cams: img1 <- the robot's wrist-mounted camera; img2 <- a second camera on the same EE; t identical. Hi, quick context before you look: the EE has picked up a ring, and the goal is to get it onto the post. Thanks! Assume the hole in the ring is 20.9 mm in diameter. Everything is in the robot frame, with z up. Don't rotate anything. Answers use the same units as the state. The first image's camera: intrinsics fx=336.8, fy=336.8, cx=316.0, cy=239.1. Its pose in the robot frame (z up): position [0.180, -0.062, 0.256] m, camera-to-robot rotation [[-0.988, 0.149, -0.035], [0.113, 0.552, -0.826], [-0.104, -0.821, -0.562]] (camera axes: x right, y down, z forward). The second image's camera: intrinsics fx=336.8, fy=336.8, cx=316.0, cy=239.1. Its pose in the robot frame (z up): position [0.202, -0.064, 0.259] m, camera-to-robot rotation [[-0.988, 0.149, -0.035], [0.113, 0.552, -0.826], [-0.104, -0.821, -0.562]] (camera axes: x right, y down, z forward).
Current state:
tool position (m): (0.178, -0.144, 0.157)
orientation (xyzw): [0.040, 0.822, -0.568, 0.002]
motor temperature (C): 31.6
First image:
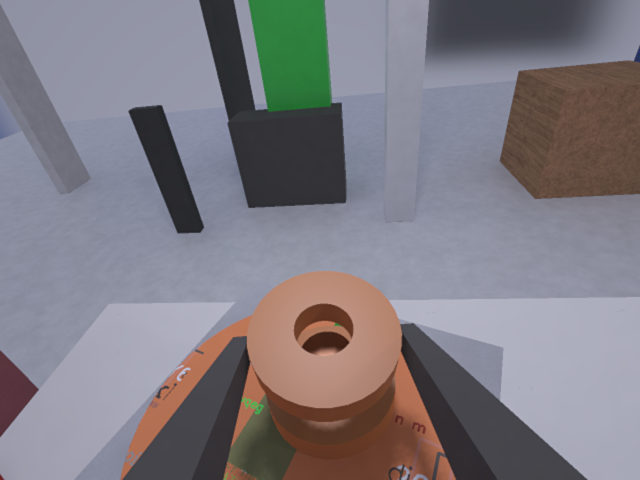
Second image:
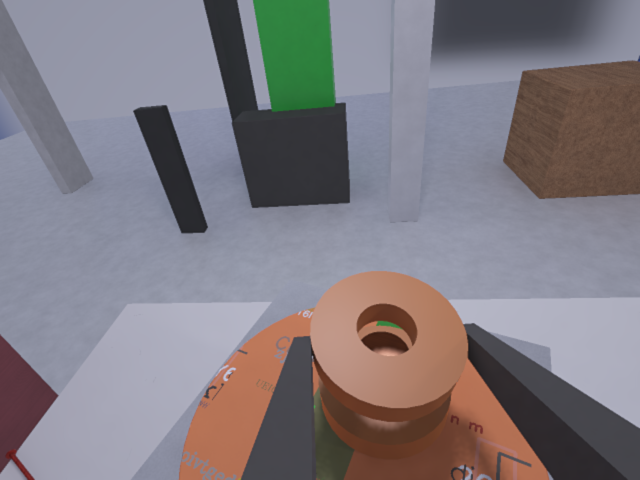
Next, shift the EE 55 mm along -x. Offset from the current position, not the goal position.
(-0.055, 0.000, 0.000)
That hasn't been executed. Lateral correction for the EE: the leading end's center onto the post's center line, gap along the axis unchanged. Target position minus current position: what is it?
(0.000, -0.002, 0.000)
